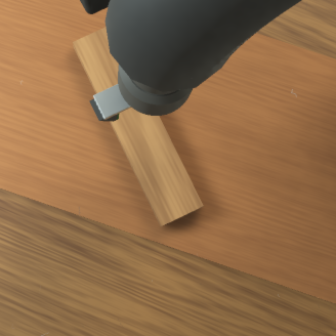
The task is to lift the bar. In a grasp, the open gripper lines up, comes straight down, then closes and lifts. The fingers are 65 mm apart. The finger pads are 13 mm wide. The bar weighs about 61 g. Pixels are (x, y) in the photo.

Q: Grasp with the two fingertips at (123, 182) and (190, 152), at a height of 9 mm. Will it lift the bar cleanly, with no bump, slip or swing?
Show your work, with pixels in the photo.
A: Way in: clear.
The fingers overlap it by 5 mm from their tips.
Width at the pads: 40 mm
Once gripped, the pads press on it head-on.
Weight: about 61 g
Center of mass: (136, 124), 42 mm horizontally from the middle of where it's gripped
The pads can hold that.
Answer: Yes.
